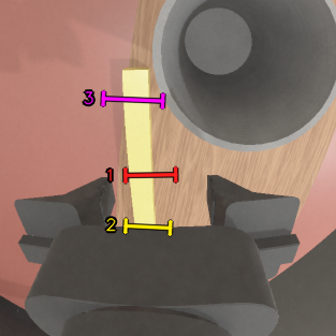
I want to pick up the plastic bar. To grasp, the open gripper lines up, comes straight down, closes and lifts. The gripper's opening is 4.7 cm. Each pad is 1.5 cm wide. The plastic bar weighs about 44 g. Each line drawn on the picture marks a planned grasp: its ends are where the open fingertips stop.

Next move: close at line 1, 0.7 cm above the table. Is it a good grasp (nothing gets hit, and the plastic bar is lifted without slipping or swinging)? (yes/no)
yes
